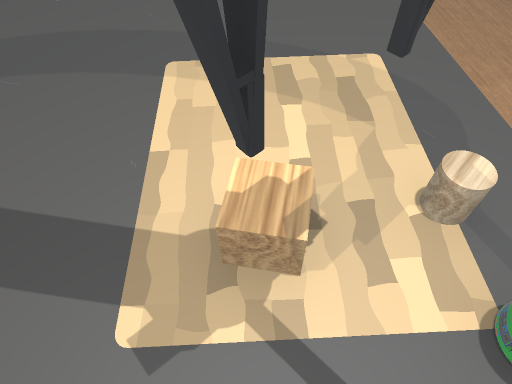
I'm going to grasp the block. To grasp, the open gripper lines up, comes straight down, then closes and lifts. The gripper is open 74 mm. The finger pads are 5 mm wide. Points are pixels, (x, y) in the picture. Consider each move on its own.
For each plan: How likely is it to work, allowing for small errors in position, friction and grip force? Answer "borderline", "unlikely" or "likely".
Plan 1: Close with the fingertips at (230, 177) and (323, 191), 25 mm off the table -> borderline
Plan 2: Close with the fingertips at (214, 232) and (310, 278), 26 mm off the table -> unlikely
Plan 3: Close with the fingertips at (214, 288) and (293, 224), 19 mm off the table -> unlikely
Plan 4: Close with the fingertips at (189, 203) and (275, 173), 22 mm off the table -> unlikely
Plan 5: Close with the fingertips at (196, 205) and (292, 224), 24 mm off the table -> unlikely
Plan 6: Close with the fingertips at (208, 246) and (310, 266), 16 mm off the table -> likely
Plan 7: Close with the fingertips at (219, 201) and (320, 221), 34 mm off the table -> likely
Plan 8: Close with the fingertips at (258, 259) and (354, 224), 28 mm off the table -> unlikely
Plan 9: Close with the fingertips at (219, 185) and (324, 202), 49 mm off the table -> likely
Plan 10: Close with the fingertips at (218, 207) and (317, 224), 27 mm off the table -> likely
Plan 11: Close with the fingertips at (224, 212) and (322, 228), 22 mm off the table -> likely
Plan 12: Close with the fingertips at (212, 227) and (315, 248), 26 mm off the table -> likely
